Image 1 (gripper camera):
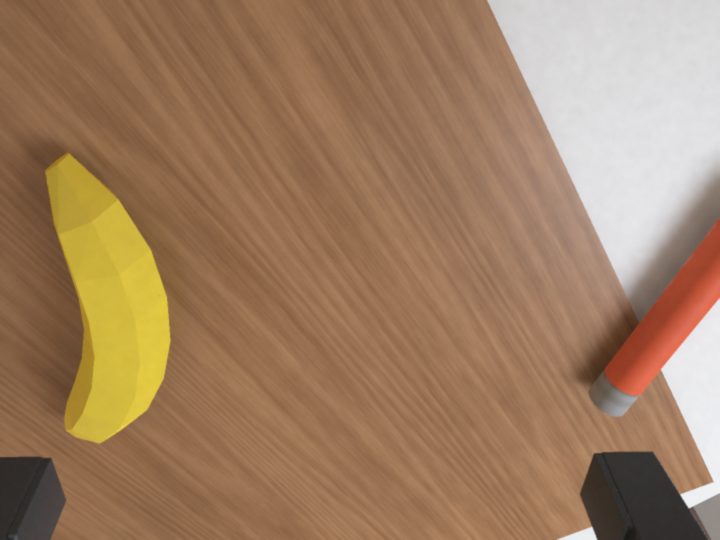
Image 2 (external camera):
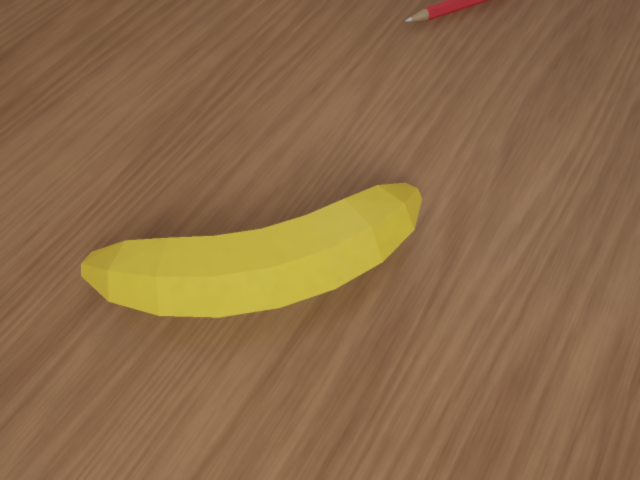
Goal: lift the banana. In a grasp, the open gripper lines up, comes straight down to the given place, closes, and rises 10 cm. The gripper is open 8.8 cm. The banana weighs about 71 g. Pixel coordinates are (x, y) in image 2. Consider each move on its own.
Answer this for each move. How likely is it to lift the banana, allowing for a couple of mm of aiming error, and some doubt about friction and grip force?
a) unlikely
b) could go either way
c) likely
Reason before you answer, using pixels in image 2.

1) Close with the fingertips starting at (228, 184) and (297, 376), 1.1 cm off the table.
Way in: clear.
The fingers overlap it by 1.8 cm from their tips.
Width at the pads: 3.4 cm
Once gripped, the pads press on it about 5° from head-on.
Weight: about 71 g
Center of mass: (266, 257), 0.6 cm horizontally from the middle of where it's gripped
The pads can hold that.
Answer: c

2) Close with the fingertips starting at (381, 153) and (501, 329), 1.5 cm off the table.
Way in: clear.
The fingers overlap it by 0.5 cm from their tips.
They meet a corner or a slope.
That's too steep for friction to hold.
Answer: a

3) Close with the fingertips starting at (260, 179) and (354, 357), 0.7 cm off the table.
Way in: clear.
The fingers overlap it by 2.1 cm from their tips.
Width at the pads: 3.2 cm
Once gripped, the pads press on it head-on.
Weight: about 71 g
Center of mass: (266, 257), 1.7 cm horizontally from the middle of where it's gripped
The pads can hold that.
Answer: c

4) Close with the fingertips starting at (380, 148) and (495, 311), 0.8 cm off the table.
Way in: clear.
The fingers overlap it by 0.9 cm from their tips.
They meet a corner or a slope.
That's too steep for friction to hold.
Answer: a

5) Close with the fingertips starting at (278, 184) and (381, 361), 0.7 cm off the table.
Way in: clear.
The fingers overlap it by 2.1 cm from their tips.
Width at the pads: 3.2 cm
Once gripped, the pads press on it head-on.
Weight: about 71 g
Center of mass: (266, 257), 2.0 cm horizontally from the middle of where it's gripped
The pads can hold that.
Answer: c

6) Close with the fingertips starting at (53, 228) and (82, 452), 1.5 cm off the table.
Way in: clear.
Between the pads: nothing. They close 0.6 cm to the side of it.
Answer: a
